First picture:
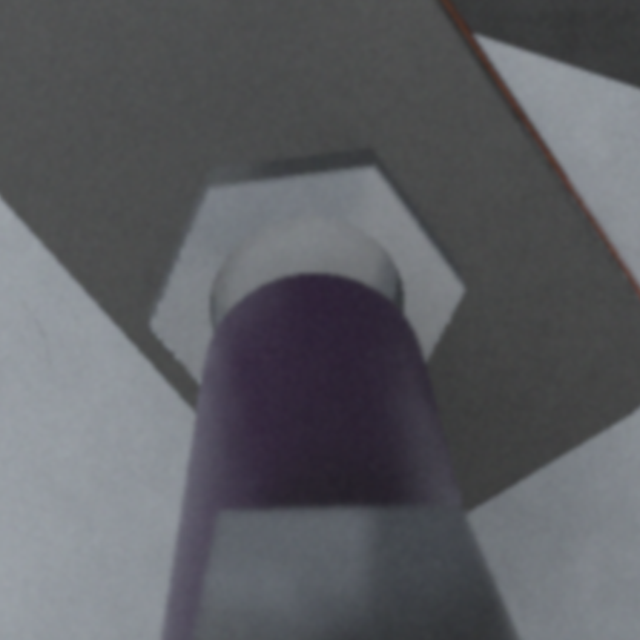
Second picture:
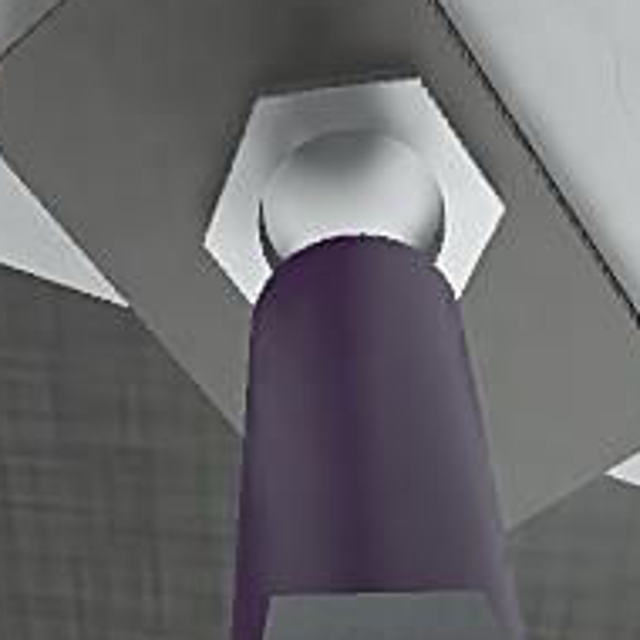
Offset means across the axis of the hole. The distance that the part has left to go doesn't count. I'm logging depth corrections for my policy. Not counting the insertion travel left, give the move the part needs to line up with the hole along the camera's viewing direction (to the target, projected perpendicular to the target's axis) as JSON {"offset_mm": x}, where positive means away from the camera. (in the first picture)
{"offset_mm": 5}

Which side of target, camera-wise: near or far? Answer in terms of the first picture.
Near.

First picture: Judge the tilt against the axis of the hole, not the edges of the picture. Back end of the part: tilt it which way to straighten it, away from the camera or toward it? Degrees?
Away from the camera, 8°
